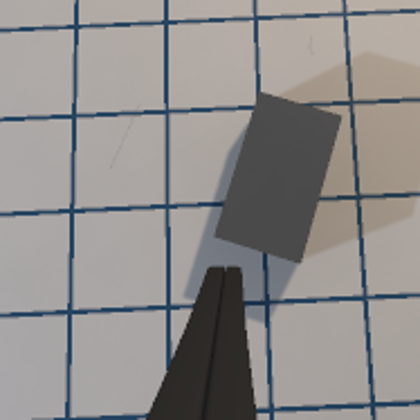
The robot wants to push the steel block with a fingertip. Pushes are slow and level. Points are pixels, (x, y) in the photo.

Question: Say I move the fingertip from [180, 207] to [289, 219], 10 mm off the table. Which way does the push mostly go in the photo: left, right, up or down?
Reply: right

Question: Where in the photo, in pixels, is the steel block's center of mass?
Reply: [279, 177]

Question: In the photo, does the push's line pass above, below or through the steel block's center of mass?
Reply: Below it

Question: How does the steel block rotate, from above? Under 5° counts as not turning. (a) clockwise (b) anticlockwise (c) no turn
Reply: b
